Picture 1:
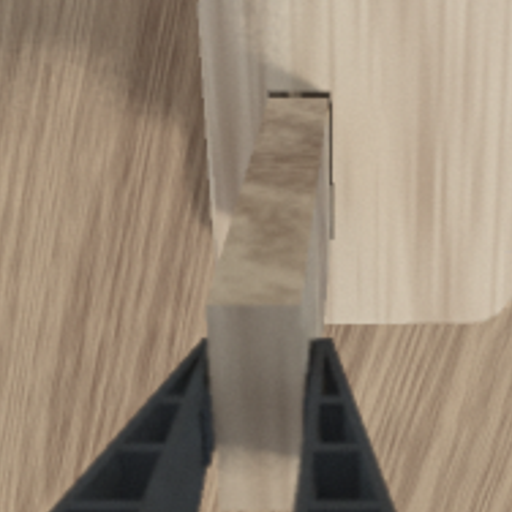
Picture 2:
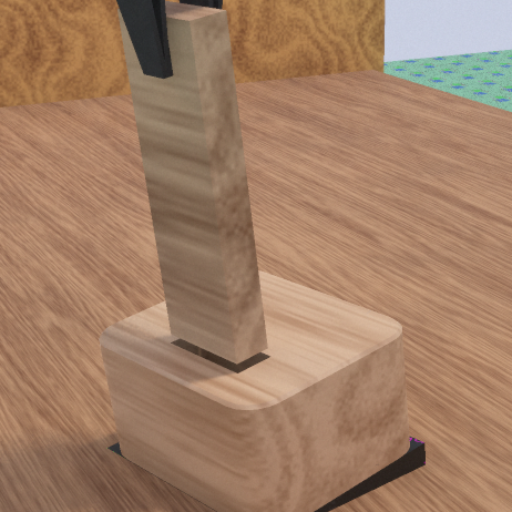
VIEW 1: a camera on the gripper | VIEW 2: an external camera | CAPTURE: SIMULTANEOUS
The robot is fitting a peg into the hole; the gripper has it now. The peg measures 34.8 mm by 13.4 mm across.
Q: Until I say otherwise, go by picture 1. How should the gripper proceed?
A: It's lined up and straight, so push it straight in.
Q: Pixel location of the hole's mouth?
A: (301, 167)
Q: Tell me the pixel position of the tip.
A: (300, 172)
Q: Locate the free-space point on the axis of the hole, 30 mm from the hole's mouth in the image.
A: (294, 212)
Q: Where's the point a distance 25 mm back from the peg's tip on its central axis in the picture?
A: (294, 210)
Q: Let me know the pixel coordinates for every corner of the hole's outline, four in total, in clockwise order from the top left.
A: (267, 91), (331, 91), (333, 239), (273, 239)
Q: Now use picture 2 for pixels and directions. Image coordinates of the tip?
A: (218, 341)
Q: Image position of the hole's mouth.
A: (219, 349)
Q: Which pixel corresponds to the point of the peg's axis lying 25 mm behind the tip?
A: (208, 272)
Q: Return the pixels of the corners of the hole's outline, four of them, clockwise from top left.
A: (170, 342), (203, 327), (271, 356), (237, 373)
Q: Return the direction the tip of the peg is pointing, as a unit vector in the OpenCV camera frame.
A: [0.09, 0.87, 0.48]
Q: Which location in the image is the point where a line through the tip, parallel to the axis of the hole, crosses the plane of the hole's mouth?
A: (219, 349)
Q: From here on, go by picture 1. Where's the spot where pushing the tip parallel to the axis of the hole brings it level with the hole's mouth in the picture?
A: (301, 168)
